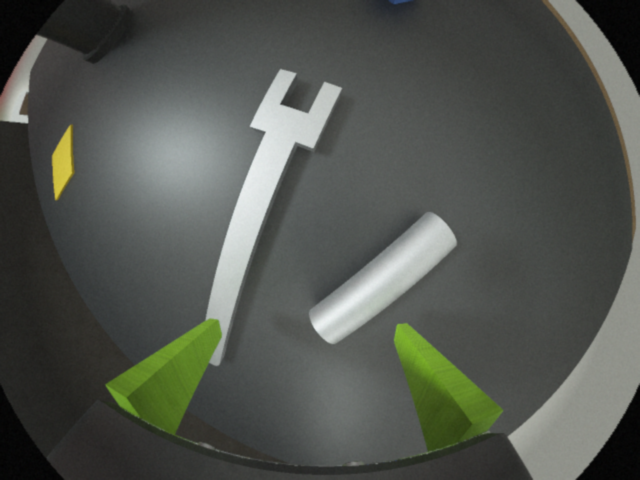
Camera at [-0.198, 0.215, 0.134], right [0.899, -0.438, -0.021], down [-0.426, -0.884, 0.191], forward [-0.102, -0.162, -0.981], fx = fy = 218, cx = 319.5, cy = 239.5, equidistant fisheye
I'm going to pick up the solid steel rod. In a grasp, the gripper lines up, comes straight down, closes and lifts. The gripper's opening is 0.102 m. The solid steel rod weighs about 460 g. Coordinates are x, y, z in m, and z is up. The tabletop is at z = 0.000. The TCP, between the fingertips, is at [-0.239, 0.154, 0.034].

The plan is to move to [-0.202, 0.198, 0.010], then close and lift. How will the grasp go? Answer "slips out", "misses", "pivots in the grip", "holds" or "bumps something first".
bumps something first

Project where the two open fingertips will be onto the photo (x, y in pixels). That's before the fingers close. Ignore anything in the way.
[245, 228] and [414, 229]
